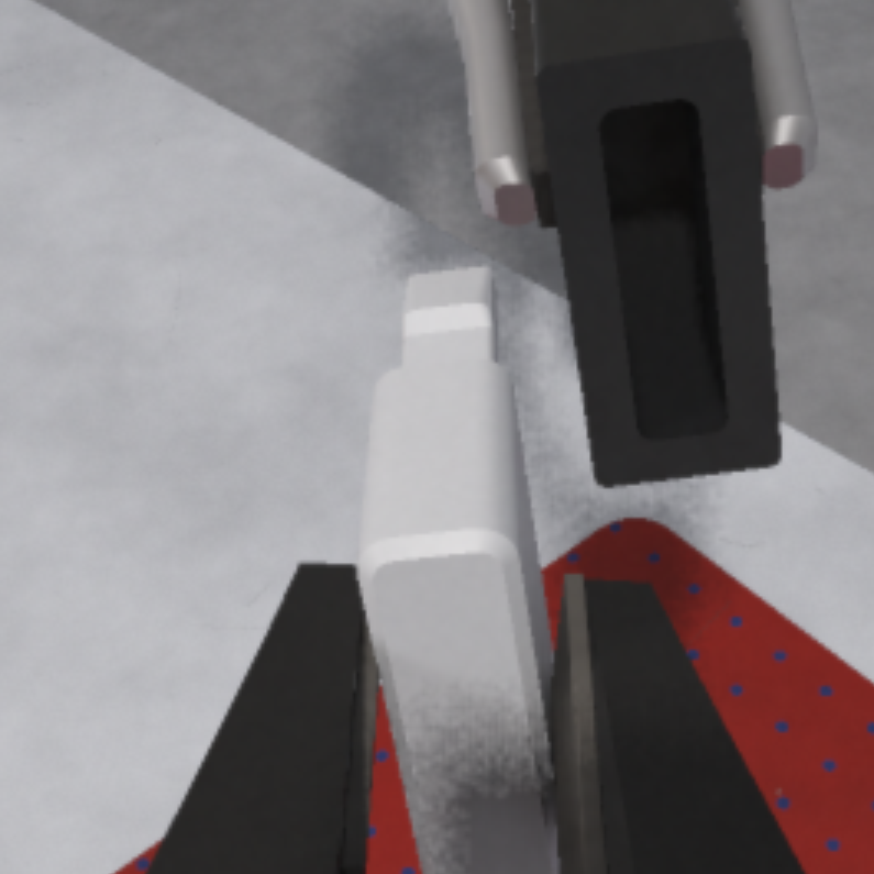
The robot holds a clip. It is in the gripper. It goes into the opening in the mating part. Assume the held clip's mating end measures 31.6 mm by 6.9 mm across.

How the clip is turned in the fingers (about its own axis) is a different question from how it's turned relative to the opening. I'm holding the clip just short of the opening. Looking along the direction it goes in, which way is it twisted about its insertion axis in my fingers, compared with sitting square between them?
Counterclockwise
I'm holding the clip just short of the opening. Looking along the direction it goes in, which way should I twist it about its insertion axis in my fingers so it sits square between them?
Clockwise
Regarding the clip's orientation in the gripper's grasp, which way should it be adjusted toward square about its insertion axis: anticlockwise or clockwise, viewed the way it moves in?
Clockwise
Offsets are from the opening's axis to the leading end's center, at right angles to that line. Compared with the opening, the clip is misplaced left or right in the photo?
Left
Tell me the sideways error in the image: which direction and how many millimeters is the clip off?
Left, 17 mm
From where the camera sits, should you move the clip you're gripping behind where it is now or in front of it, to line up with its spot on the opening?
In front
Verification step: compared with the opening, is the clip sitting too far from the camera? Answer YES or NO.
YES
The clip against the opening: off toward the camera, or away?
away
